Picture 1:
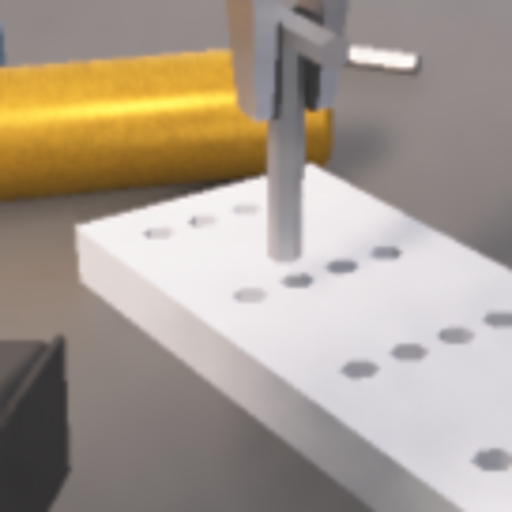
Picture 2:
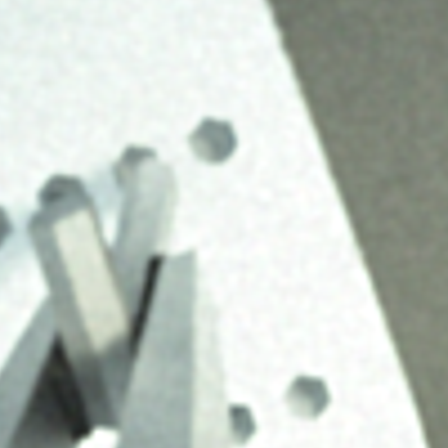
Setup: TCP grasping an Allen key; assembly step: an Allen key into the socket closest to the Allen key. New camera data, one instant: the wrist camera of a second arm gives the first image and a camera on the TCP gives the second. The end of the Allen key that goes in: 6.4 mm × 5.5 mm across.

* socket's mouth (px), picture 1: (297, 280)
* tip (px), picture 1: (284, 257)
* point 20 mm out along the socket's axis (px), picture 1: (293, 179)
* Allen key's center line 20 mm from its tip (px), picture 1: (286, 155)
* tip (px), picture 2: (154, 181)
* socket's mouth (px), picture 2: (137, 169)
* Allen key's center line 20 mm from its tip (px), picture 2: (139, 255)
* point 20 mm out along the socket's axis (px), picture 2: (128, 245)
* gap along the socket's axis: 5 mm
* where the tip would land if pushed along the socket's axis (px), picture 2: (156, 163)
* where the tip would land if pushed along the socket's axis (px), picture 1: (285, 284)

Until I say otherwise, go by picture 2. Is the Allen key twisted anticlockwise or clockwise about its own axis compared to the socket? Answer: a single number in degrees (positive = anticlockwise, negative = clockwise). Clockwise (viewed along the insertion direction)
-2

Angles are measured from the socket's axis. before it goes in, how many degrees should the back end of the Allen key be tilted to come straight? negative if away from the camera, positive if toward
-2°

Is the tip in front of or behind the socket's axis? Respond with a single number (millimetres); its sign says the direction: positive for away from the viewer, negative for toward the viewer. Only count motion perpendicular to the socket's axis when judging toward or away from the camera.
-1

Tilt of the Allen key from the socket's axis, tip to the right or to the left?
right

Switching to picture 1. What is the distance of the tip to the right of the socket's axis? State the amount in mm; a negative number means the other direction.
-2

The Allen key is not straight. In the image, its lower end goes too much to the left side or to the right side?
left
